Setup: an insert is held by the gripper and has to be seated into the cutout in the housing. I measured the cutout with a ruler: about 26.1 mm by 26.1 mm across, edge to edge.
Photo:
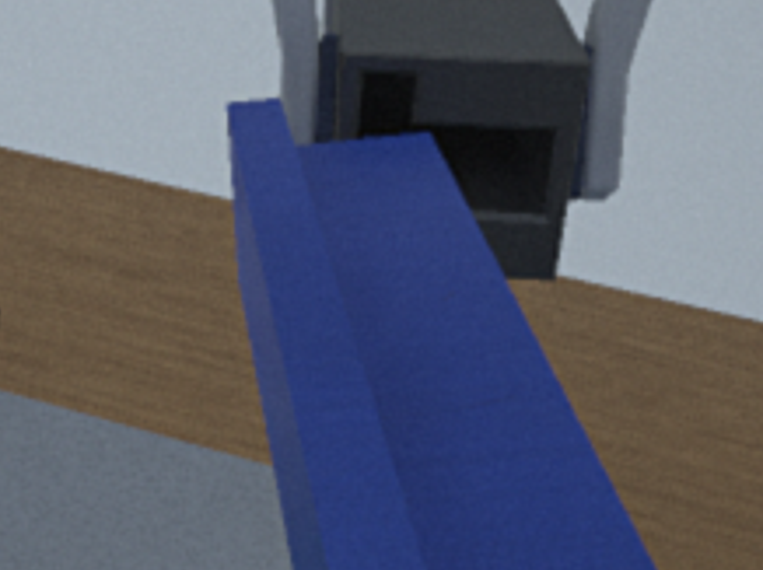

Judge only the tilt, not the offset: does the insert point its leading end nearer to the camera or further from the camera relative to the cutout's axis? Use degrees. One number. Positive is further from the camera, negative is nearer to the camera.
-2
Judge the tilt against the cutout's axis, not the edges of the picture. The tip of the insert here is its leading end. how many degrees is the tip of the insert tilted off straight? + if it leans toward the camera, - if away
+2°
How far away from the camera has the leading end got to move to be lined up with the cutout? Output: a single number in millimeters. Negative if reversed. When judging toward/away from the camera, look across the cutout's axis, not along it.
4.2
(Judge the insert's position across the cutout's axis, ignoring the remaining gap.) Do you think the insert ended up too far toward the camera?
Yes
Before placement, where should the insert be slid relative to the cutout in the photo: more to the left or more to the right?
It should be slid more to the right.
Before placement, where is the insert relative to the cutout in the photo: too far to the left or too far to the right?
It's too far to the left.
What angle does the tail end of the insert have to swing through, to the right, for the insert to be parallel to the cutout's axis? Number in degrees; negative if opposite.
-7
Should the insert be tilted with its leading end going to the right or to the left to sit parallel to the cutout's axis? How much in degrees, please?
Right, 7°
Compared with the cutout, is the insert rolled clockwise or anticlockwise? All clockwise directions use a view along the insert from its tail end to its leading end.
Anticlockwise
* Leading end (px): [330, 185]
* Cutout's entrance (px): [452, 171]
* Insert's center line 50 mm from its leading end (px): [399, 386]
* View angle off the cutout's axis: 24°
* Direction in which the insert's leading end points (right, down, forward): [-0.02, -0.47, 0.88]
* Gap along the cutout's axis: 8.0 mm
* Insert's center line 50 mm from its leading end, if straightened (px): [341, 380]
